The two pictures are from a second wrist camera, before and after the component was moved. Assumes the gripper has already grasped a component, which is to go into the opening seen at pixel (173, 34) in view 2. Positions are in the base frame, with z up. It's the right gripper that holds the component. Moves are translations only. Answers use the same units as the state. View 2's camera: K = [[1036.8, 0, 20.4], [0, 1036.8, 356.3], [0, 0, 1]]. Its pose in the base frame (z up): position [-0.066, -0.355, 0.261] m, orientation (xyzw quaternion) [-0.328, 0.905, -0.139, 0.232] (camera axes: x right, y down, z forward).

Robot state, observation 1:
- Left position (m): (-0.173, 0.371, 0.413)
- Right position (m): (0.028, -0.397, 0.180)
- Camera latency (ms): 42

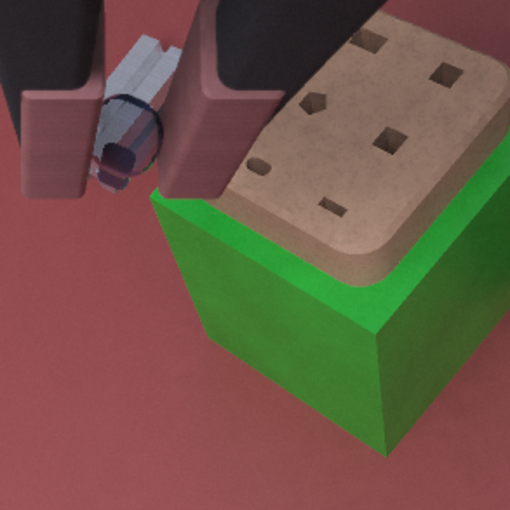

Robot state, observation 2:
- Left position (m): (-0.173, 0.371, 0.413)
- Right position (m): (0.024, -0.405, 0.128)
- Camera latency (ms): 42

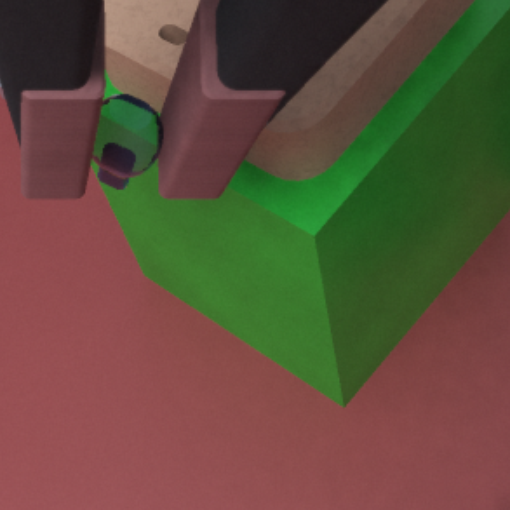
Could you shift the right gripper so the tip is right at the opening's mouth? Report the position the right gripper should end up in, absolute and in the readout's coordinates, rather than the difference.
(0.037, -0.436, 0.126)
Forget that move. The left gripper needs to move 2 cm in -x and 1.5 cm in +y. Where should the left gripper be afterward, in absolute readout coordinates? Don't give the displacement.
(-0.193, 0.386, 0.413)
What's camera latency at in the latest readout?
42 ms
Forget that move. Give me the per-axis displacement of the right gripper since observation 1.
(-0.004, -0.008, -0.052)
